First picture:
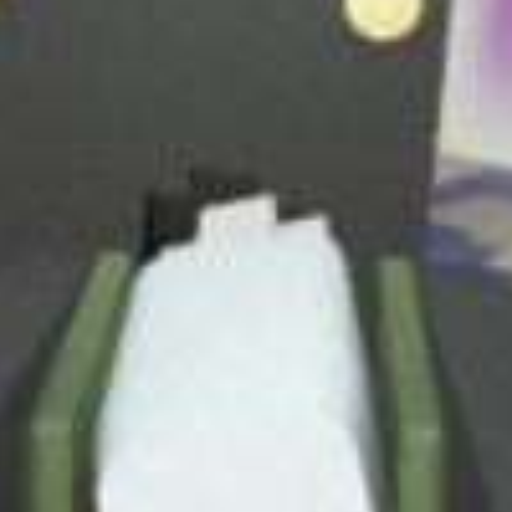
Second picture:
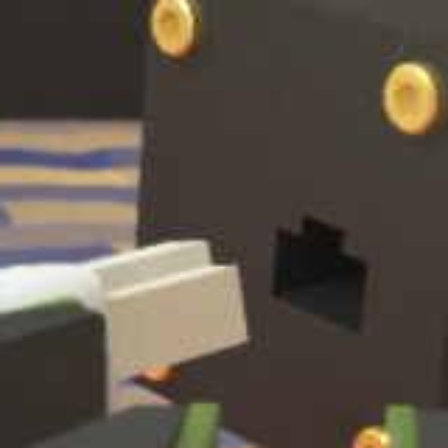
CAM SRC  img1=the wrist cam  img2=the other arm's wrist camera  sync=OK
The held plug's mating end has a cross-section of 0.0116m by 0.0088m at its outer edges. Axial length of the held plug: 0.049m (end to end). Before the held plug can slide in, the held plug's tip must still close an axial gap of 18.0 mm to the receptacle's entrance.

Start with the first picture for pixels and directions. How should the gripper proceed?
Twist the held plug 18 degrees clockwise, as seen from its back end. Shift the held plug 3.2 mm left and 2.1 mm down in the image. Then guide it straight in.
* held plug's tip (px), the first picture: (253, 276)
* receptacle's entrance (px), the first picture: (219, 244)
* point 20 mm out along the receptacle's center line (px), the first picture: (206, 313)
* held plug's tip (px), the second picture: (199, 302)
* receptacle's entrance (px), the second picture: (318, 279)
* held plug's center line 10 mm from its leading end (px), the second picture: (112, 327)
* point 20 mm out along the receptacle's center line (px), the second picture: (159, 322)
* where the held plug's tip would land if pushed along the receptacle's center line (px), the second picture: (342, 265)
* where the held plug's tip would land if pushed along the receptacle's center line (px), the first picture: (259, 218)
